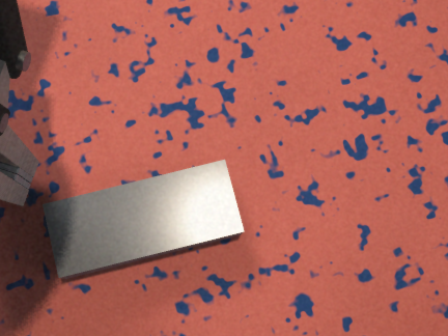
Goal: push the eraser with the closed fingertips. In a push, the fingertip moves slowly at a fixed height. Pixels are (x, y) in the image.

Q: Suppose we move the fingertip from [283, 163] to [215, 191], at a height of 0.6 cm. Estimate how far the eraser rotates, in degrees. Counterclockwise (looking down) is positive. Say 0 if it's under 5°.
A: 0
